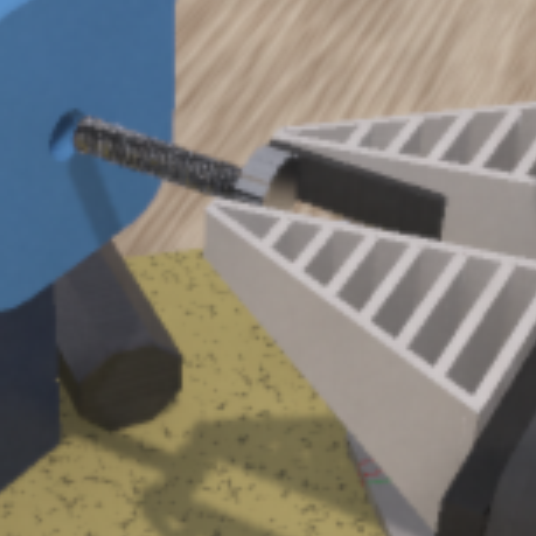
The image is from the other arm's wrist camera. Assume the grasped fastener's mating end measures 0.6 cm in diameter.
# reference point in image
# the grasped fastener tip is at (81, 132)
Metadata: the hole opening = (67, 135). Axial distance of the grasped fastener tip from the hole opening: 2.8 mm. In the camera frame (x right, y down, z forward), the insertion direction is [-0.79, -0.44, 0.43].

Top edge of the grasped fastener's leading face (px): (87, 115)
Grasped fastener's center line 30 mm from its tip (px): (250, 189)
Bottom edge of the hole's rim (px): (59, 152)
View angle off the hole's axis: 56 deg
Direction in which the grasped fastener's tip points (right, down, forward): [-0.88, -0.34, 0.33]
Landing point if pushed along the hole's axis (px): (67, 126)
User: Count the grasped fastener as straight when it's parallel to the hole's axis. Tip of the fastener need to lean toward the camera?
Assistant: No
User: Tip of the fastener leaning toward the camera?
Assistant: Yes
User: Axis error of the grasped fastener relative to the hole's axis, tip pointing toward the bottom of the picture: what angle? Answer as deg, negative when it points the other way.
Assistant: 7
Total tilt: 10 deg
